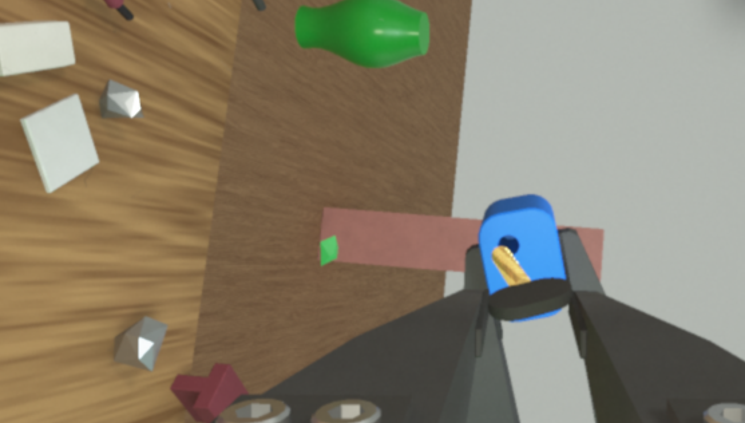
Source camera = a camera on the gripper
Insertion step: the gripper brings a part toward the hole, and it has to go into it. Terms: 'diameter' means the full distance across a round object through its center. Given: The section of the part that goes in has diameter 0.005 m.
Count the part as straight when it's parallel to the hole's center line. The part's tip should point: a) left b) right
b
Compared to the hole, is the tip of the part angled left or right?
Left.
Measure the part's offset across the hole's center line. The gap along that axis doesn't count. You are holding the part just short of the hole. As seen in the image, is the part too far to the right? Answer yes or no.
No
